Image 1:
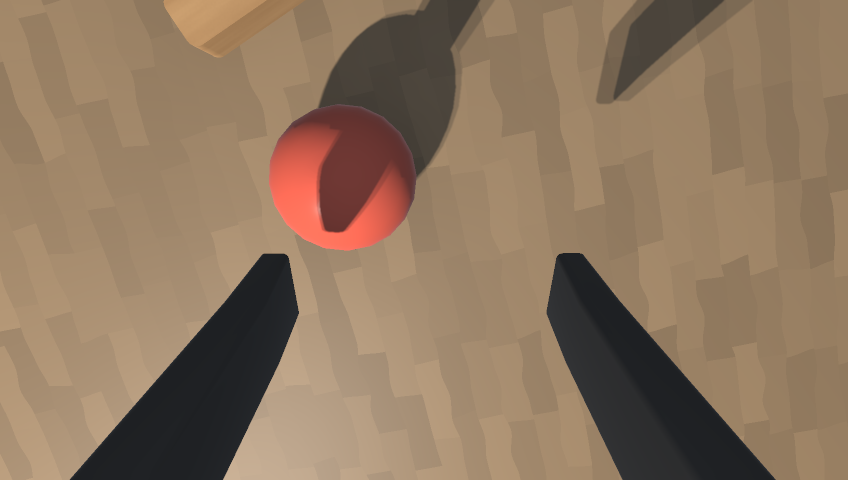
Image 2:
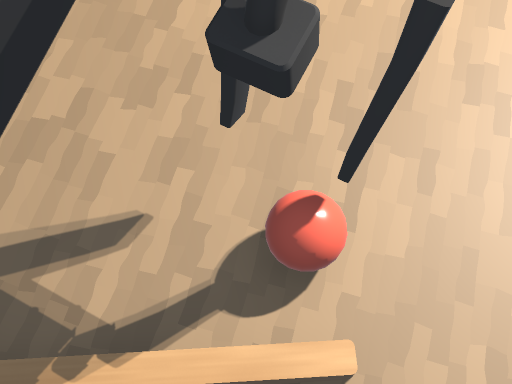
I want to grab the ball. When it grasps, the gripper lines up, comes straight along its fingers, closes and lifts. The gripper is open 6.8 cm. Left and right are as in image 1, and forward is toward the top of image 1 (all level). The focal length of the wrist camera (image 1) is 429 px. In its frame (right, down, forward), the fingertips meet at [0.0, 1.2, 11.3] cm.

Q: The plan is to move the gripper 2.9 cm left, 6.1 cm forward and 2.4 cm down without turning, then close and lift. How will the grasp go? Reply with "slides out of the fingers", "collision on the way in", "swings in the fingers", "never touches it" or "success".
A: never touches it

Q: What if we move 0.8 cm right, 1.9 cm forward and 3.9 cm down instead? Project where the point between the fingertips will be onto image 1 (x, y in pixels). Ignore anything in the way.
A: [445, 202]

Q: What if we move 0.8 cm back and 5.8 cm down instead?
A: [423, 265]

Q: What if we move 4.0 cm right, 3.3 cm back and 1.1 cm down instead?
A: [554, 379]

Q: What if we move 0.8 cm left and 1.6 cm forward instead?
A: [391, 227]

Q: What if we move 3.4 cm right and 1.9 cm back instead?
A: [547, 353]
